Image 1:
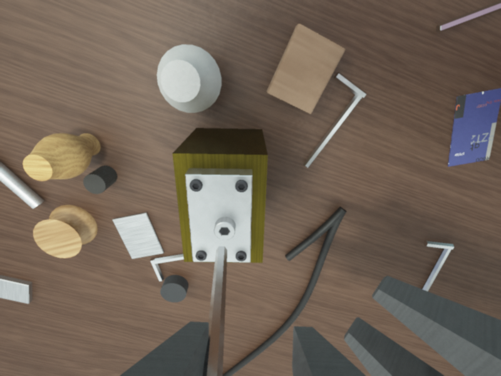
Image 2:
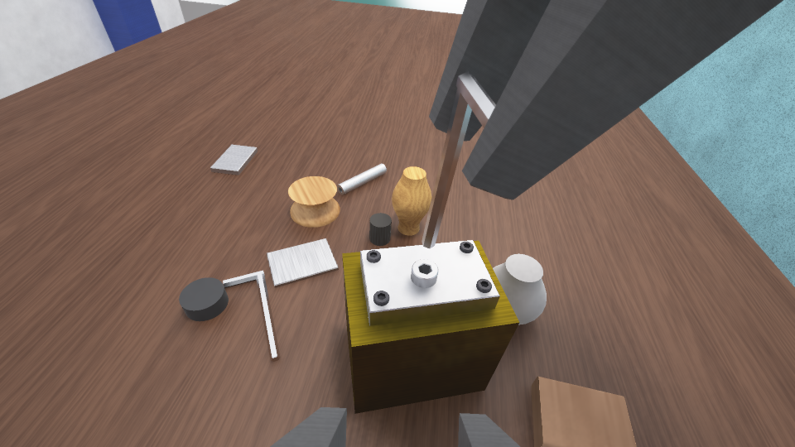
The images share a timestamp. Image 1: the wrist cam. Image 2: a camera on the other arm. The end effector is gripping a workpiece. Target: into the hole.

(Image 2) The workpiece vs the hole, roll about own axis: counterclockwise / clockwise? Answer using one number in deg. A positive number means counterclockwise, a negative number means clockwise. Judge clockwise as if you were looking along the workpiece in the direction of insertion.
0
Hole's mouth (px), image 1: (224,231)
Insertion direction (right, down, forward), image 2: [-0.07, 0.74, 0.67]
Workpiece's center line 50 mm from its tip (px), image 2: (455,134)
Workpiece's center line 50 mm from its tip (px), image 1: (214,345)
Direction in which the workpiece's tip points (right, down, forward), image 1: [-0.06, -0.37, 0.93]

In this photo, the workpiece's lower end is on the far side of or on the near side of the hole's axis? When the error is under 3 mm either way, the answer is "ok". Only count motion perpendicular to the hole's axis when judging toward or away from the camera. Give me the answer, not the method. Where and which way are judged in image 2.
ok
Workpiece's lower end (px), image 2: (428,244)
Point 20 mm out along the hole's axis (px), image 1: (220,255)
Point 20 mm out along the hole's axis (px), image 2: (430,235)
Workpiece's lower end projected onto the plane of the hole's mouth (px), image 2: (424,268)
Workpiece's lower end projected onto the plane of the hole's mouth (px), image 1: (224,232)
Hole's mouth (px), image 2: (425,268)
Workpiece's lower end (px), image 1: (221,249)

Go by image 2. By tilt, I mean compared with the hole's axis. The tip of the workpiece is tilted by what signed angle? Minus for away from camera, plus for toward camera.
-2°

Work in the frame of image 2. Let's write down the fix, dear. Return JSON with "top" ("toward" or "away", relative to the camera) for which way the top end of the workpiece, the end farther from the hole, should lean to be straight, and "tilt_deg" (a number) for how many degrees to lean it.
{"top": "away", "tilt_deg": 2}

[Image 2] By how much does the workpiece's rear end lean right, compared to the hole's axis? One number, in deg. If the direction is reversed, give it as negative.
3

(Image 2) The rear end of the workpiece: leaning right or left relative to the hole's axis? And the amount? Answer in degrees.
Right, 3 degrees

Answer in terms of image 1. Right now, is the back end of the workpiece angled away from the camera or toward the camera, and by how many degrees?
Toward the camera, 3 degrees

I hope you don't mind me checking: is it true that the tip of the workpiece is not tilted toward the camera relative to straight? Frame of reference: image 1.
Yes
